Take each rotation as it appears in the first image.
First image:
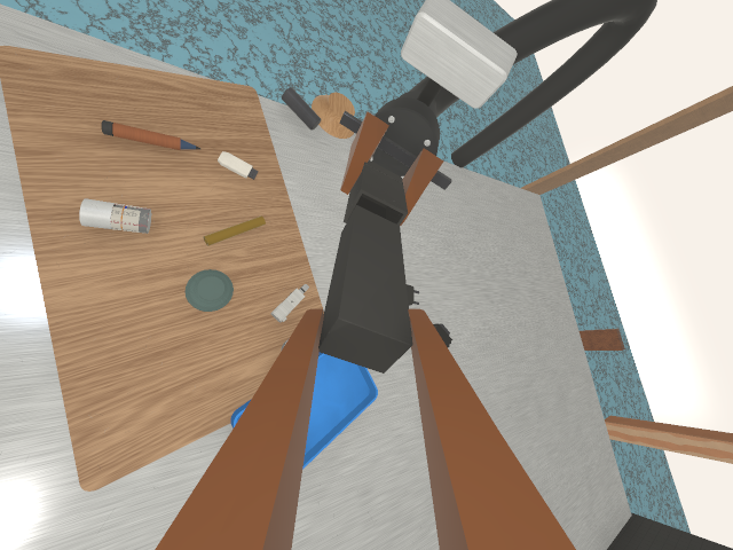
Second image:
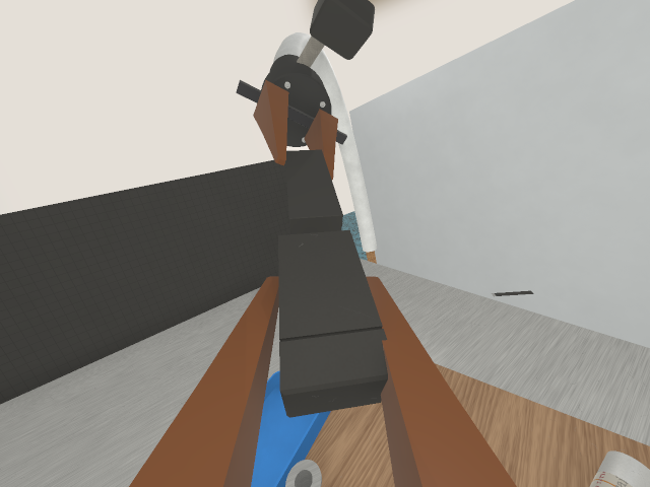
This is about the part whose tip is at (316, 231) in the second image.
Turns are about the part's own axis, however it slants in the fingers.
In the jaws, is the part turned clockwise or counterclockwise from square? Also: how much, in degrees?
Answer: clockwise, 27°
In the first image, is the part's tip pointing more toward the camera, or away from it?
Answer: away
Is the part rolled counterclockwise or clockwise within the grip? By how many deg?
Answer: clockwise, 27°
